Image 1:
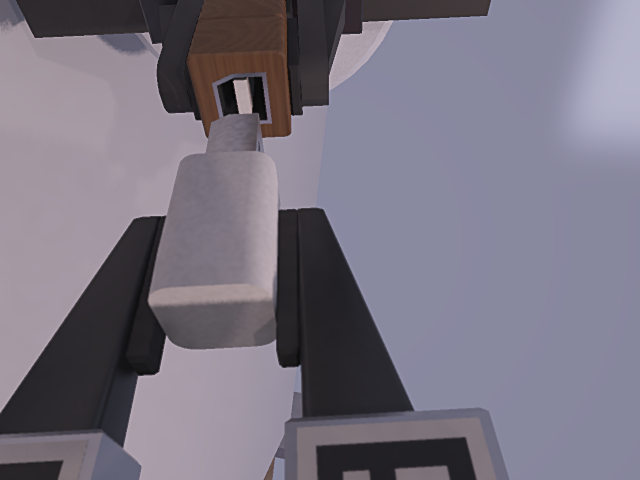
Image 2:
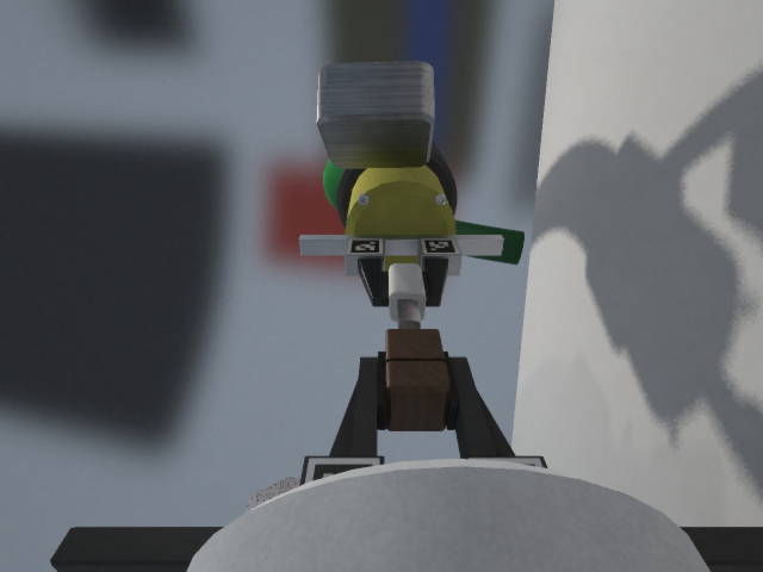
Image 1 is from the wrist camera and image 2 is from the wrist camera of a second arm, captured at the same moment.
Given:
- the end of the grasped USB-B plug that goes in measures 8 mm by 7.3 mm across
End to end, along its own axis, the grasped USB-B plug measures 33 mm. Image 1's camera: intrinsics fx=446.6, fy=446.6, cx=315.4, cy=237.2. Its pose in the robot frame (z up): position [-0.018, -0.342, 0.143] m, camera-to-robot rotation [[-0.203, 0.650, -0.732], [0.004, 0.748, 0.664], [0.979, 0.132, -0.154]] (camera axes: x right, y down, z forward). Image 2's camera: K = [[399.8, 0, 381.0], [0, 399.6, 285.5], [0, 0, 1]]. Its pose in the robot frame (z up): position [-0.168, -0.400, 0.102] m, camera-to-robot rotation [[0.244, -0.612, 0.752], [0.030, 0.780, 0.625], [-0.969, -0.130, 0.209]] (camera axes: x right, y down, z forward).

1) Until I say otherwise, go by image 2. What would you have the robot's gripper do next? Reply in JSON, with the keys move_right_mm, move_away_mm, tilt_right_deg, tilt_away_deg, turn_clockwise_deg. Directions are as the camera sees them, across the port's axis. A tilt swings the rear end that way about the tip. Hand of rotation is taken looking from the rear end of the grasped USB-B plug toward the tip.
{"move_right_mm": 0.0, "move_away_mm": 0.0, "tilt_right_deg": 0, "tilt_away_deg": 0, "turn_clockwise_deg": 0}
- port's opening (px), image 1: (242, 100)
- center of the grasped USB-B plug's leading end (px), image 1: (238, 135)
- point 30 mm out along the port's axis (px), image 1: (227, 229)
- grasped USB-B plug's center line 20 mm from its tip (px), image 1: (227, 230)
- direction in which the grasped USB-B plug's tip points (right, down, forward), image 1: [-0.05, -0.75, 0.66]
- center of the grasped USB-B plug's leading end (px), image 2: (409, 329)
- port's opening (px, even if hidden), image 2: (411, 349)
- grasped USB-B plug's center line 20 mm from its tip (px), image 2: (406, 295)
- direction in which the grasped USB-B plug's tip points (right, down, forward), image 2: [0.00, 0.52, -0.85]
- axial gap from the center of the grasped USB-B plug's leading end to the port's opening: 10.1 mm
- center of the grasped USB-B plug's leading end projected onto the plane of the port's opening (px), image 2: (411, 349)
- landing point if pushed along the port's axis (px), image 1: (242, 100)
